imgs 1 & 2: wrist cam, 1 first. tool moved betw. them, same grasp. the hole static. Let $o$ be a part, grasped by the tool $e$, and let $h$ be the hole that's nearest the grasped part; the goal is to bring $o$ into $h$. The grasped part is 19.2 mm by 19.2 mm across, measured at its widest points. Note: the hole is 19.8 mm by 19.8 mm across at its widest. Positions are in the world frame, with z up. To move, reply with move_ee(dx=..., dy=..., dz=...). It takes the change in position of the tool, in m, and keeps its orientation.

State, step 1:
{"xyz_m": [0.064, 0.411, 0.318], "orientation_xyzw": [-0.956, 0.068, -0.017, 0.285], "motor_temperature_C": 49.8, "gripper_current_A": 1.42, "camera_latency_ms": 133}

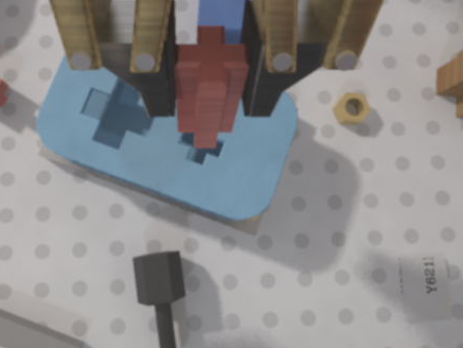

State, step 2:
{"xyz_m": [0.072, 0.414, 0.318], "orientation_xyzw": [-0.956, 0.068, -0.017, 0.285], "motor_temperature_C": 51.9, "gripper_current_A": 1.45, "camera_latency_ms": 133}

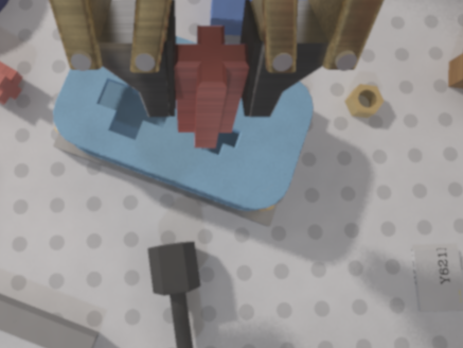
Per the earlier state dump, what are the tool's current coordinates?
[0.072, 0.414, 0.318]
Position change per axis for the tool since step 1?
[0.008, 0.003, 0.000]
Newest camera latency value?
133 ms
